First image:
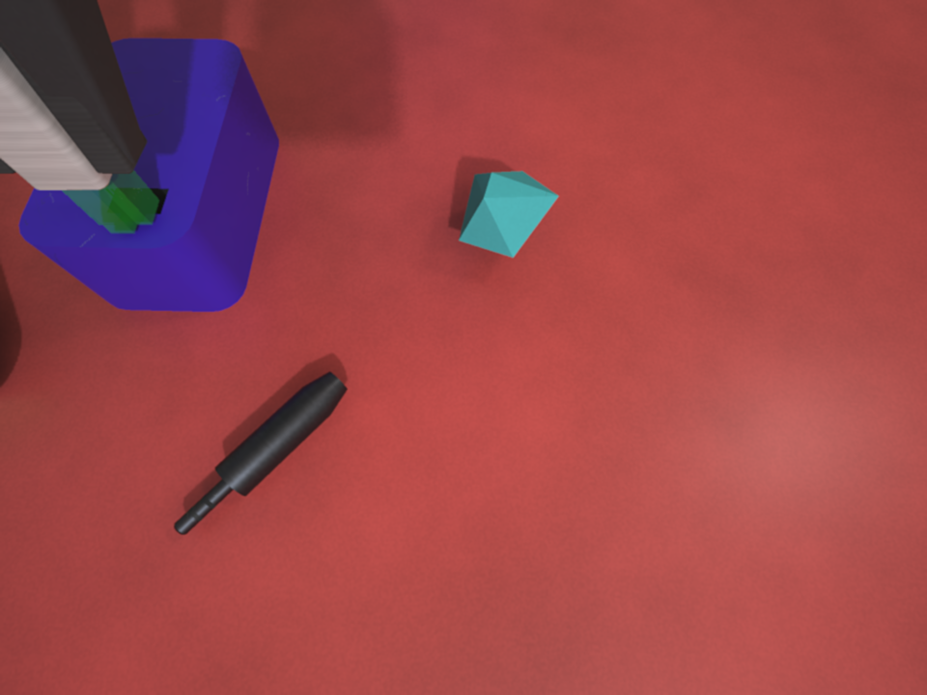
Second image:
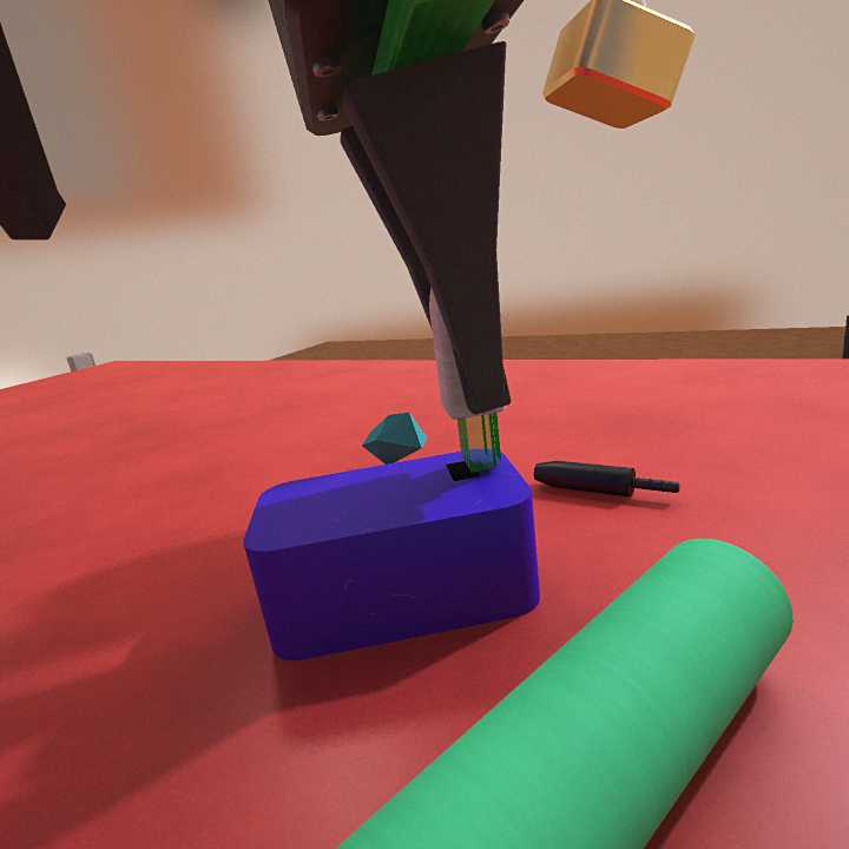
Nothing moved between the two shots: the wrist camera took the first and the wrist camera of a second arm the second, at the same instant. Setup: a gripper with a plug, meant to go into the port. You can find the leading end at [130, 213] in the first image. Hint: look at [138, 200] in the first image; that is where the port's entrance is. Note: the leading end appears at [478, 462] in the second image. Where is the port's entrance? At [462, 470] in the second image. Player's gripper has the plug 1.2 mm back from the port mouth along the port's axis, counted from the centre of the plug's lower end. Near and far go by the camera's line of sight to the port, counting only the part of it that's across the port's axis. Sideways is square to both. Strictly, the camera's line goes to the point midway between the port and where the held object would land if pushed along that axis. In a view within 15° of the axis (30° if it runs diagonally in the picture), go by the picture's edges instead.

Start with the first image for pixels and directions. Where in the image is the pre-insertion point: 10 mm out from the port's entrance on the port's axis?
[109, 168]
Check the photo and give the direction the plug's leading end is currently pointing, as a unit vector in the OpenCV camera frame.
[0.01, 0.39, 0.92]
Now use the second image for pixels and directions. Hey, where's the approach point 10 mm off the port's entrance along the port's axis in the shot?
[458, 434]
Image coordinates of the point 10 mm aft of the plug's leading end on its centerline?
[474, 427]
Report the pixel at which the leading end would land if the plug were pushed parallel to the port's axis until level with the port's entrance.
[479, 466]
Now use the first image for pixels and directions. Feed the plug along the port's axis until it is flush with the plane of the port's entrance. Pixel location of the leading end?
[133, 216]
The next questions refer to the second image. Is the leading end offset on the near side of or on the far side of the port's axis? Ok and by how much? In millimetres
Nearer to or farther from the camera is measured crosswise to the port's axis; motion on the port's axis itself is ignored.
Far side, 0.9 mm
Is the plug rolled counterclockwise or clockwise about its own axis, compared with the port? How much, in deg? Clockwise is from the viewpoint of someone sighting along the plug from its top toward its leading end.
Counterclockwise, 2°
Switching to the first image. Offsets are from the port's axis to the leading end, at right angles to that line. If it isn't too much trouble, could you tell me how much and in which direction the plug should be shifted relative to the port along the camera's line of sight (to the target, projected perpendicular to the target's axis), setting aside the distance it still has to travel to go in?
3.2 mm away from the camera
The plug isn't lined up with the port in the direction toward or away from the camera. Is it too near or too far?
Too near
